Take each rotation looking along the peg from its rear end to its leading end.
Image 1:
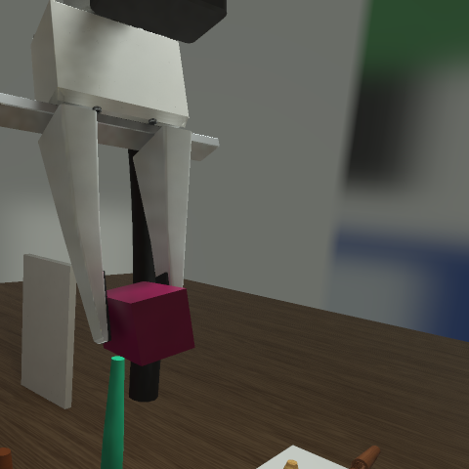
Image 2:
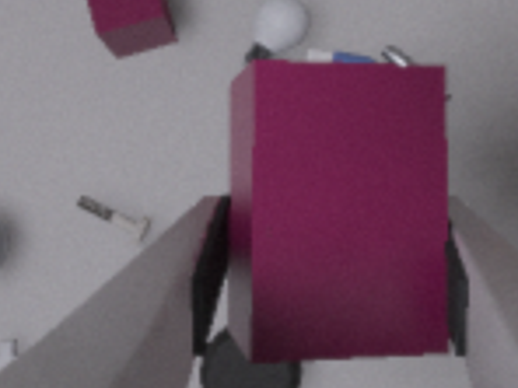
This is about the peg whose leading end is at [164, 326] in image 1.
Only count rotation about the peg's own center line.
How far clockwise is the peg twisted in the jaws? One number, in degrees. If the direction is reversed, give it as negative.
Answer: 13

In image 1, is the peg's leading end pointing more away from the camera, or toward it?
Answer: Toward

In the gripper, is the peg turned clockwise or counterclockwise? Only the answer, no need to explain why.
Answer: Clockwise
